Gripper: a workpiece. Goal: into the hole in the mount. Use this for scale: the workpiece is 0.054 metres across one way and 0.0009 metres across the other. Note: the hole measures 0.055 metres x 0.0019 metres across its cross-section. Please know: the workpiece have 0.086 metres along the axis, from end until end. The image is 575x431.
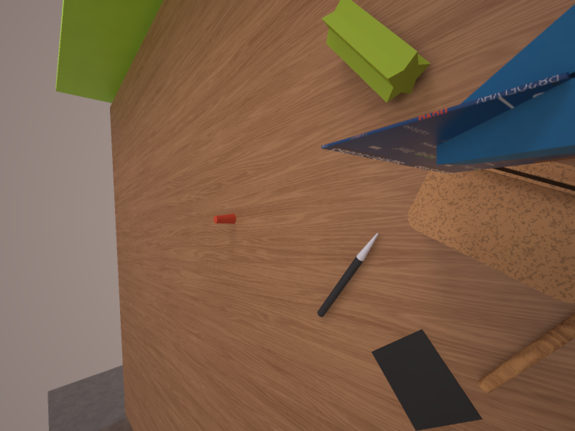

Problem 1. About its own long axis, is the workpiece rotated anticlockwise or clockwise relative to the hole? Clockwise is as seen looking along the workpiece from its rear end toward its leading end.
anticlockwise
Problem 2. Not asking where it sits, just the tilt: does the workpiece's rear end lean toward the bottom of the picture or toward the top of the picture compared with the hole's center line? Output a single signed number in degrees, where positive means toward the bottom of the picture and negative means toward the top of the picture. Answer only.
3
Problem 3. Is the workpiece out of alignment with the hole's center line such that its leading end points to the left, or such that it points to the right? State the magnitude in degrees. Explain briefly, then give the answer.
Leading end at [514, 164]
50 mm back along its center line: [465, 146]
If it were straight, that would be at [496, 129]
The difference has a component of 32.6 px to the left
At about 4.13 px/mm, that's 32.6 / 4.13 = 7.9 mm
Its rear end leans asin(7.9 / 50) = 9° that way, so its leading end points to the right
So: right, 9 degrees
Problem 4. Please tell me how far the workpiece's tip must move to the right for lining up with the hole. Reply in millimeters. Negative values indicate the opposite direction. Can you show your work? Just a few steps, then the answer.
Leading end at [514, 164], hole at [518, 173]
Gap along the axis ≈ 20.2 mm
Pushed straight in, it lands at [519, 173]
Its miss has a component of 0.5 px to the right
Scale that way ≈ 2.79 px/mm
Offset = 0.5 / 2.79 = 0.2 mm
So: -0.2
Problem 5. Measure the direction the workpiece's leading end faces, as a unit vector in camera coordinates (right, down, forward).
[0.81, 0.00, 0.59]
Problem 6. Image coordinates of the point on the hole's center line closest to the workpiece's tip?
[514, 164]
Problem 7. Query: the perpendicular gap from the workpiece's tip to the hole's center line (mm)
0.2 mm
